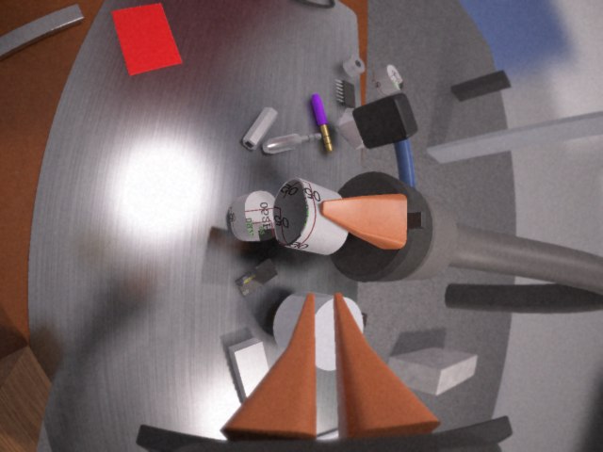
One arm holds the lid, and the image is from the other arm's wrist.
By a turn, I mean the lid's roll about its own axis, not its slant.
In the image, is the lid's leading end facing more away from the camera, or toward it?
Toward
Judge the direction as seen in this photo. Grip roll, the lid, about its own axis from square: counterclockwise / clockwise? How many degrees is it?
26° counterclockwise
